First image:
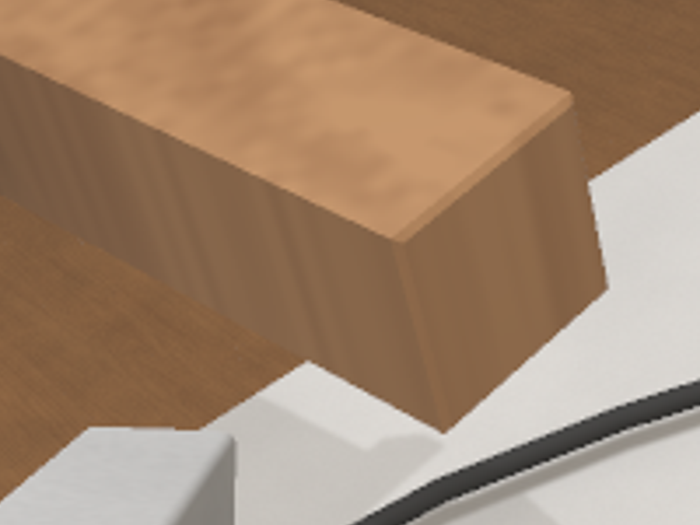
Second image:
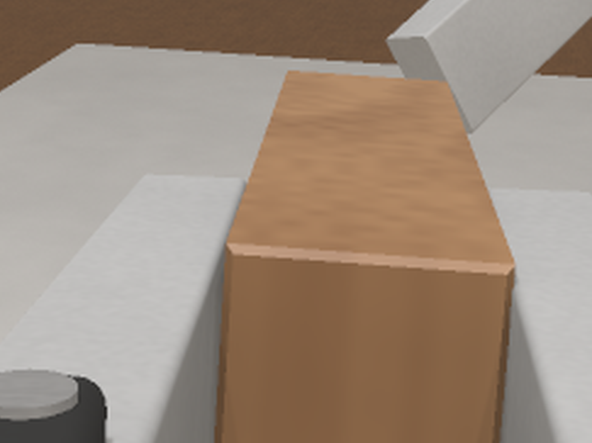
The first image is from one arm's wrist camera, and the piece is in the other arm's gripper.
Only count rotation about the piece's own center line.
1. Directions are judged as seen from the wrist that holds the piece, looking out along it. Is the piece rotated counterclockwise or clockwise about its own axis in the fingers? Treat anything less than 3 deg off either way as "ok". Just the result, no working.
ok

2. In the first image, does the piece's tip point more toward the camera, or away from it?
Toward

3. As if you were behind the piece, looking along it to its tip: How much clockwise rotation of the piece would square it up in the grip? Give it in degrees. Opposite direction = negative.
-2

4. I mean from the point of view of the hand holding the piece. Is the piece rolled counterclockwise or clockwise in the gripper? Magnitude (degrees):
Clockwise, 2 deg

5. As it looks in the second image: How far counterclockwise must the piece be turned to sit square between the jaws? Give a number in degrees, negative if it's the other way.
2
